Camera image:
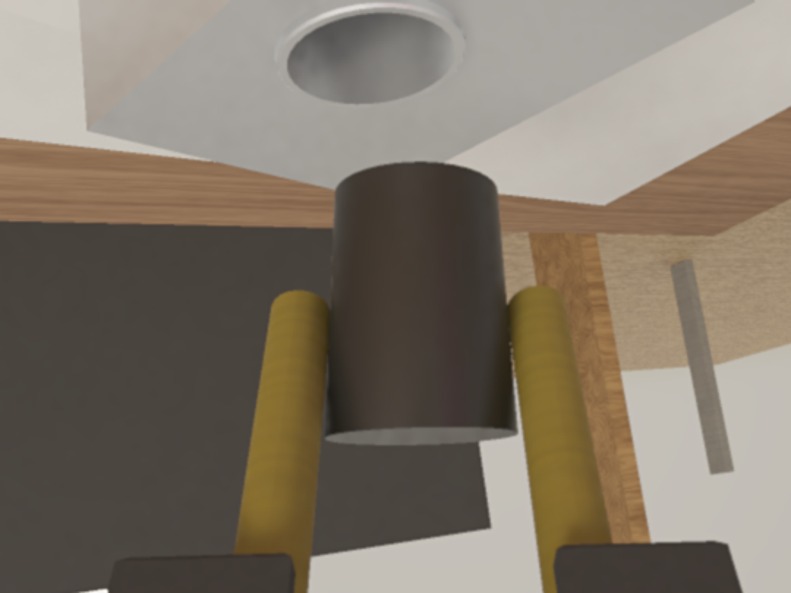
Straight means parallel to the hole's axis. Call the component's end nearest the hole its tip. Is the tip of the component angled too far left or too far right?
Too far right
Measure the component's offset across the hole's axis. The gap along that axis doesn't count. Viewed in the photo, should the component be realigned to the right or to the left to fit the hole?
Left
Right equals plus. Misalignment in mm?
4.0 mm
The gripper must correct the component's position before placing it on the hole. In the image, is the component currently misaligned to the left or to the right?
To the right
